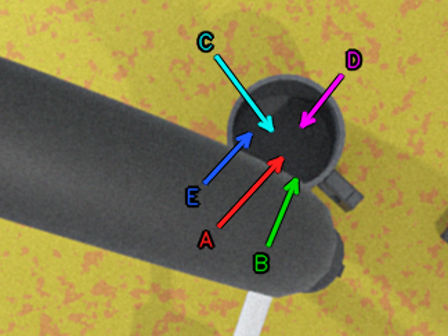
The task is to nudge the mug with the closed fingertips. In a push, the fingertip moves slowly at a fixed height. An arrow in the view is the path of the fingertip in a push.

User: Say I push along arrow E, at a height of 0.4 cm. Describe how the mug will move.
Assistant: It slides, and turns clockwise by about 20° (seen from above).
